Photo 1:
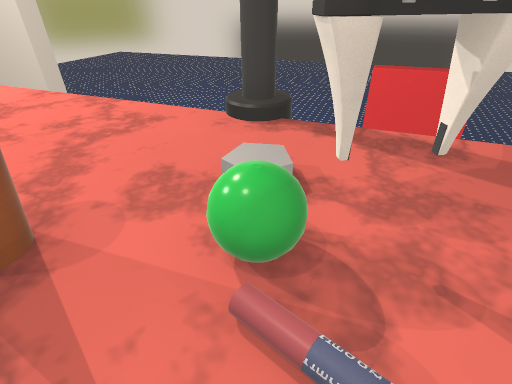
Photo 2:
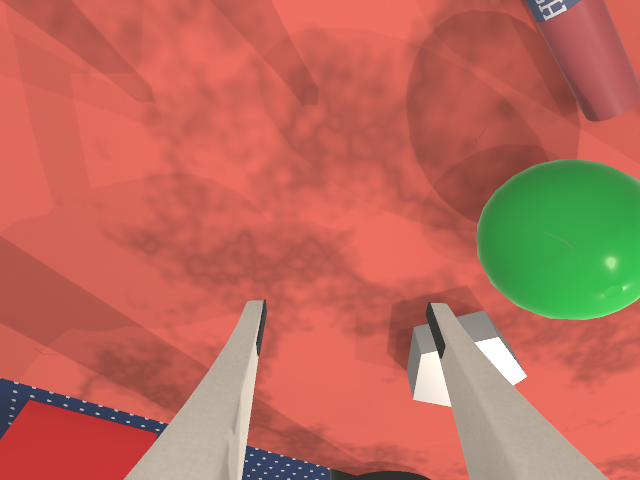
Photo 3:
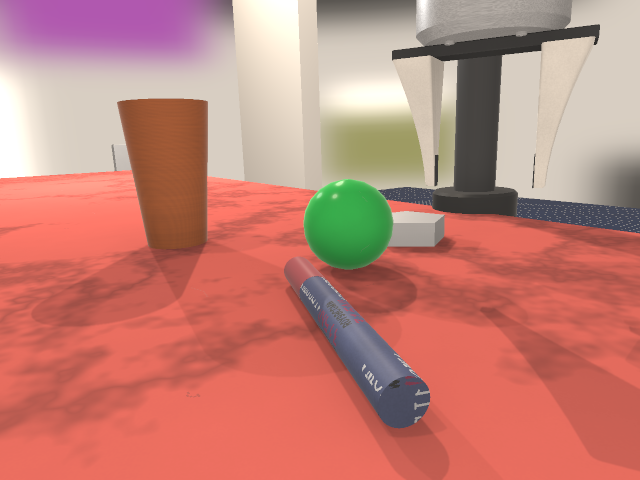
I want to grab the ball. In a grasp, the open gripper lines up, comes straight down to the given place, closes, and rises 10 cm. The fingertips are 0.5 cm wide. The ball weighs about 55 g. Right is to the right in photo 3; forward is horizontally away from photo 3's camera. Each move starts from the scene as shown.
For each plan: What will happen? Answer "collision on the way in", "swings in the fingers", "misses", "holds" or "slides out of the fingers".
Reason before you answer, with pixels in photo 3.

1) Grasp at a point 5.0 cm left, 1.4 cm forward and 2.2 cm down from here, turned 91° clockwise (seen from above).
Open fingertips: (372, 232) and (402, 217)
Their height above the table: 3.0 cm
Way in: clear.
The fingers overlap it by 1.2 cm from their tips.
They meet a corner or a slope.
That's too steep for friction to hold.
Answer: slides out of the fingers

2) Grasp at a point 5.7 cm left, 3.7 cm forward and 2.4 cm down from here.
Open fingertips: (337, 218) and (410, 223)
Their height above the table: 2.8 cm
Way in: a finger hits the ball at (334, 192).
Answer: collision on the way in
